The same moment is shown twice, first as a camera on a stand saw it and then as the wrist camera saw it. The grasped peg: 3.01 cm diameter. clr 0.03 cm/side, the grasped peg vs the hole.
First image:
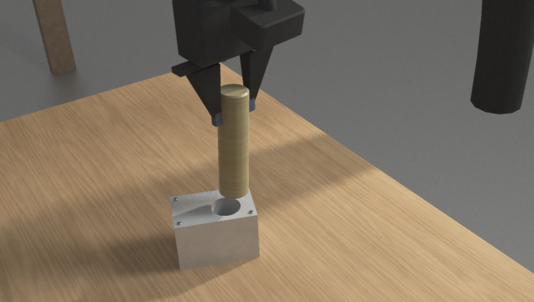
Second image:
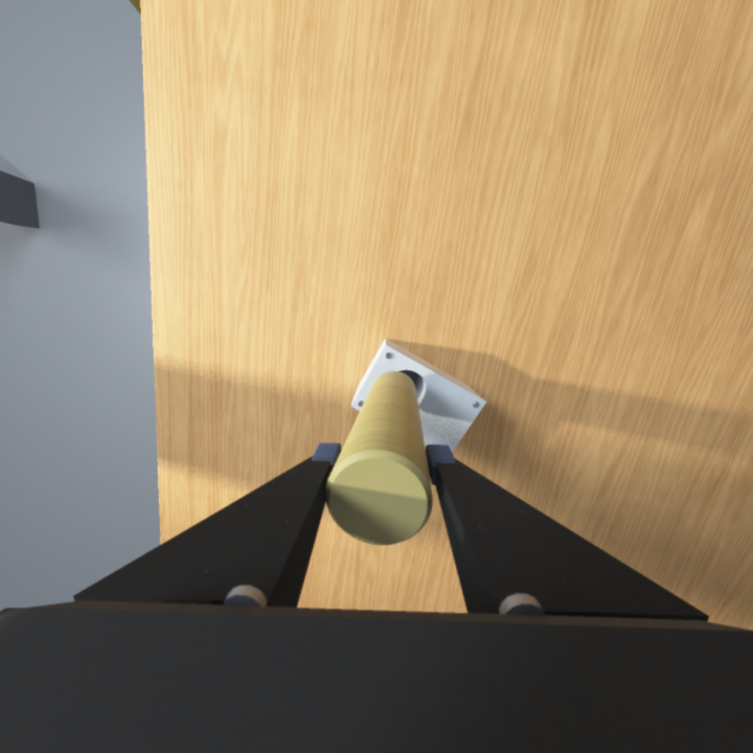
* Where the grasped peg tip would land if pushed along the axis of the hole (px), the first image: (234, 203)
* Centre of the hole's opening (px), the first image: (225, 206)
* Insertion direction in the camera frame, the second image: [0.03, -0.21, 0.98]
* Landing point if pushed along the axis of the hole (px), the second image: (392, 386)
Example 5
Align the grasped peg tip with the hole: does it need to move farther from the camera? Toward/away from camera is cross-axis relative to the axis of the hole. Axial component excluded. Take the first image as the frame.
No
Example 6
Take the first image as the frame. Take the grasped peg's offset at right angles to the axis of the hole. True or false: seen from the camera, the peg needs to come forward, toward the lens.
True
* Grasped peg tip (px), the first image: (233, 191)
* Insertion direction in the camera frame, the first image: [0.03, 0.84, 0.55]
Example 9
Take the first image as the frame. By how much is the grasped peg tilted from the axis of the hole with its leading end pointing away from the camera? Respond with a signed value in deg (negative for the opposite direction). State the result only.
-2
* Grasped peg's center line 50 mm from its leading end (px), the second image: (389, 419)
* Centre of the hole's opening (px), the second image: (405, 390)
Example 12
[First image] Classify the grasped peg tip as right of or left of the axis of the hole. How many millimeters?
Right, 9.3 mm
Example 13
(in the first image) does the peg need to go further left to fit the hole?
yes
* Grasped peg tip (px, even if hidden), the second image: (393, 392)
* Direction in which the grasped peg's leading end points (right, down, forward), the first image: [-0.02, 0.86, 0.51]
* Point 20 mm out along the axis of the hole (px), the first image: (224, 190)
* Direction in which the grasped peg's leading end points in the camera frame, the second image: [0.10, -0.21, 0.97]
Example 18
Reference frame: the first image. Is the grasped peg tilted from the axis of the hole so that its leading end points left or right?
Left
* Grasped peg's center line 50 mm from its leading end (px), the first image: (233, 149)
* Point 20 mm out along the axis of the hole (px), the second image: (407, 398)
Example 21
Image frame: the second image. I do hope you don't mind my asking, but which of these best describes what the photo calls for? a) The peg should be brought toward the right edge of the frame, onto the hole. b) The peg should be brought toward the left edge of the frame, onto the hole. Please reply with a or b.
a
